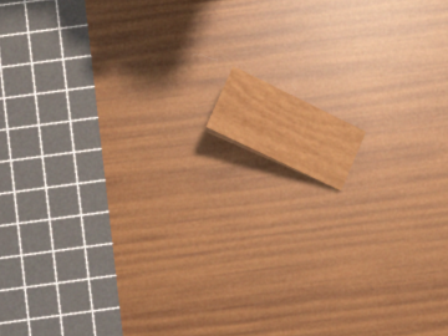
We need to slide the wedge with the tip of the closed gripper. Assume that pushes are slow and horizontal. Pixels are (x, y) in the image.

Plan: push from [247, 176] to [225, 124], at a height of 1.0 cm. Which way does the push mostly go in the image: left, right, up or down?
up

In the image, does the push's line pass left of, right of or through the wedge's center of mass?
Left of it

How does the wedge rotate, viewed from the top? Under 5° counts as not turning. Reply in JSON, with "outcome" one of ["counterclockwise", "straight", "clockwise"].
{"outcome": "clockwise"}
